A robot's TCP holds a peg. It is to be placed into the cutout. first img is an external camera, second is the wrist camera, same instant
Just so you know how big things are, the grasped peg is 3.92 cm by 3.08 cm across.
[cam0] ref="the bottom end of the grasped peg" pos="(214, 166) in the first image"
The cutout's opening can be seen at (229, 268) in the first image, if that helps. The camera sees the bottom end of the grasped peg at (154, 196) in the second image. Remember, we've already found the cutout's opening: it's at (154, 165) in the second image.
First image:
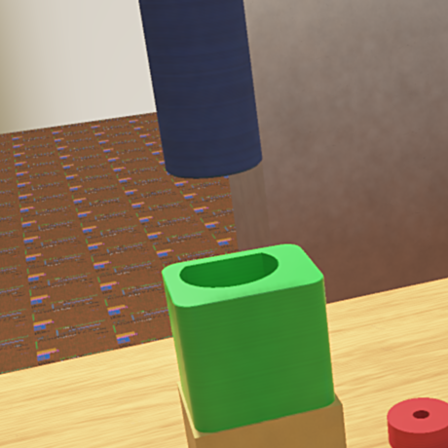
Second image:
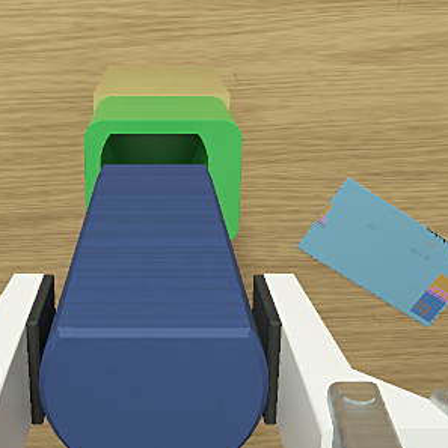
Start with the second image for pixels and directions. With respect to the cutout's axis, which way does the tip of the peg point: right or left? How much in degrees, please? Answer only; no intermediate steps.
0°
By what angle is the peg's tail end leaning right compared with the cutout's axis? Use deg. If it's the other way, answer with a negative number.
0
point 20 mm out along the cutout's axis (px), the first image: (223, 223)
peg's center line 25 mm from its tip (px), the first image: (205, 104)
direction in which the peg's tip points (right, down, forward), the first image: [0.08, 0.92, 0.38]
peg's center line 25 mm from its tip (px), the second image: (154, 223)
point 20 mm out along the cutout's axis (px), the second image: (154, 180)
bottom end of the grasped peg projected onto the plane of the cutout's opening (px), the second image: (154, 161)
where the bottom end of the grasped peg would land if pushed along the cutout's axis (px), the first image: (228, 267)
